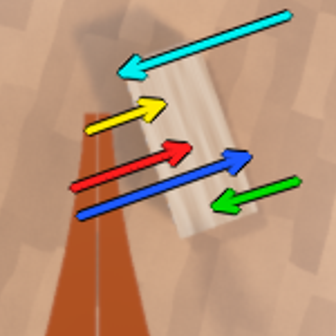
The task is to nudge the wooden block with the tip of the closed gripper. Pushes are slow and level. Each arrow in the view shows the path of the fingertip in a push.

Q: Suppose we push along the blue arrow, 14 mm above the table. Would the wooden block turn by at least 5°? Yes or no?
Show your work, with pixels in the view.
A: The push goes from (80, 216) to (246, 156).
In the view, it goes mostly right.
The center of mass is at (184, 133).
The push's line passes below the center of mass.
Pushing right, below the center of mass, turns it counterclockwise.
Answer: Yes
